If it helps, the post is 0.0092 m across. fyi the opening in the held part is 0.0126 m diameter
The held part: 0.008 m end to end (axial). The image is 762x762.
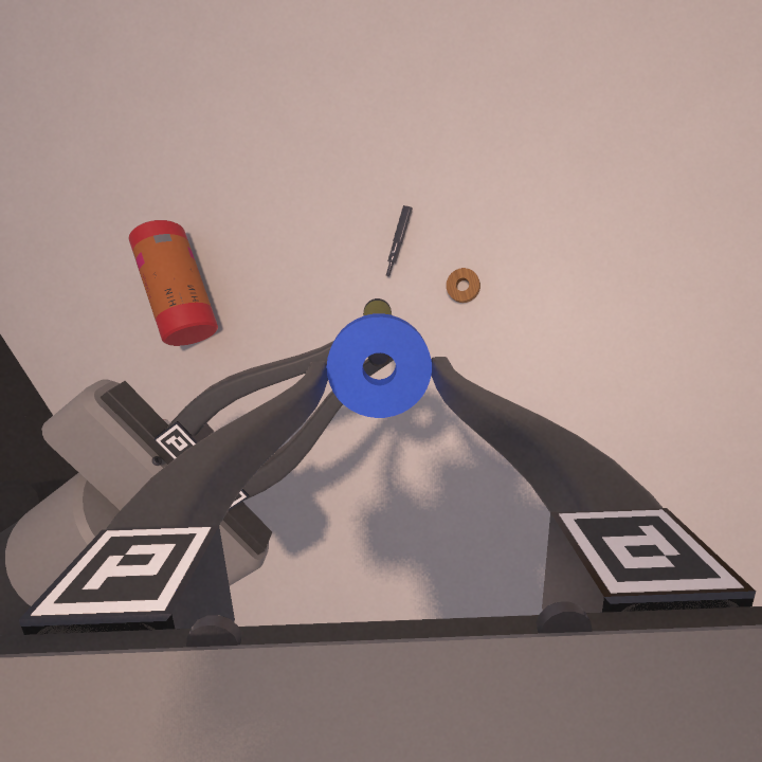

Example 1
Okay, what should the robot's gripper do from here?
It's lined up and straight, so push it straight on.

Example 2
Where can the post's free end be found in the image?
[379, 356]

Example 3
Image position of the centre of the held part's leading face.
[379, 363]

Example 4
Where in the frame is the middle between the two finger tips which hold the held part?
[379, 367]

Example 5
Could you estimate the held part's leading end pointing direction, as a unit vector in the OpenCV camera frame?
[-0.01, -0.30, 0.95]

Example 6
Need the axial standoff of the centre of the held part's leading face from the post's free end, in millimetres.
9.3 mm

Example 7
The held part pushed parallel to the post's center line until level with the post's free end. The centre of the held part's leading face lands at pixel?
[378, 357]
